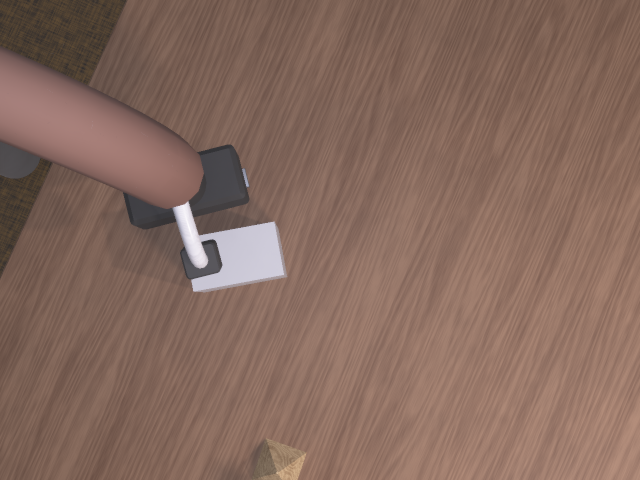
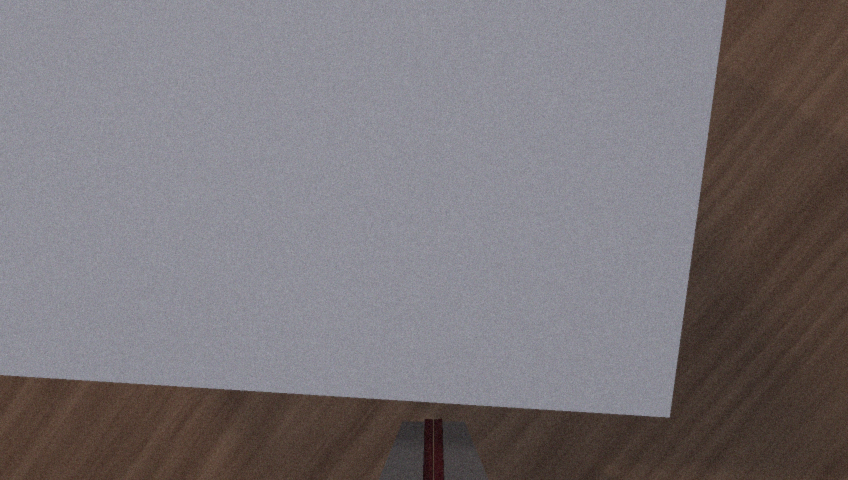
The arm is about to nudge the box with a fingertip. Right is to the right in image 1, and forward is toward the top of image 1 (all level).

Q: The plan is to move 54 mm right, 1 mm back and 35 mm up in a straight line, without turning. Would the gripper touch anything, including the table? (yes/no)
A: no
